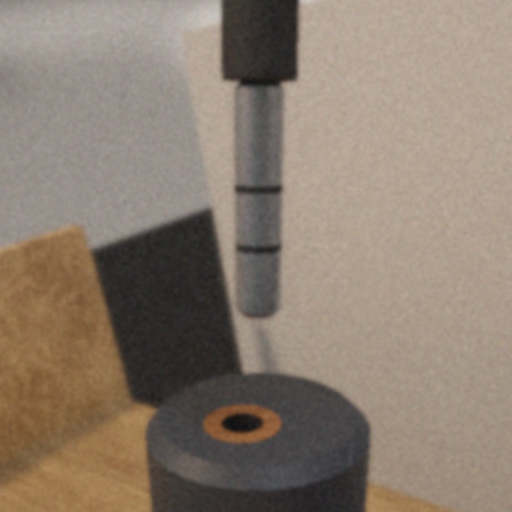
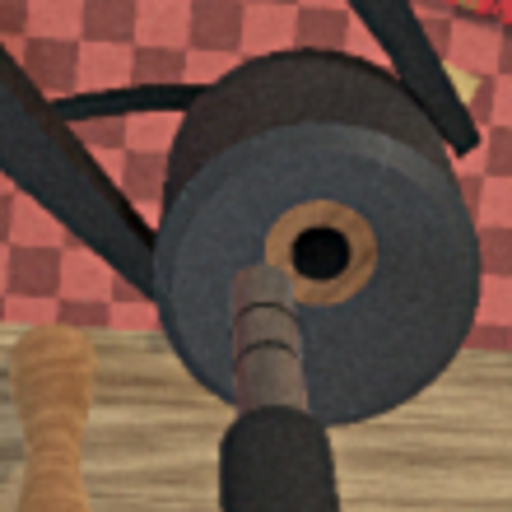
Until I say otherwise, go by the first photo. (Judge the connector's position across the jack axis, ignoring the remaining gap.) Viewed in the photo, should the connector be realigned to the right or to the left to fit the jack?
Left
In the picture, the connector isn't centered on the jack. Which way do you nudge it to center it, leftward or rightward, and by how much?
Leftward, 2.6 mm
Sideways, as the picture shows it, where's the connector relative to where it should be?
Too far right
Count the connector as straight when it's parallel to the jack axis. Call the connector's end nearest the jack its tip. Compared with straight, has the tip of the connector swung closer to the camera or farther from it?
closer
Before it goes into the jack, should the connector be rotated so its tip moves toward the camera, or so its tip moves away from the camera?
It should be rotated so its tip moves away from the camera.
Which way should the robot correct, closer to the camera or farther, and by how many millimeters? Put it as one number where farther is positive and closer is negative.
+8.3 mm
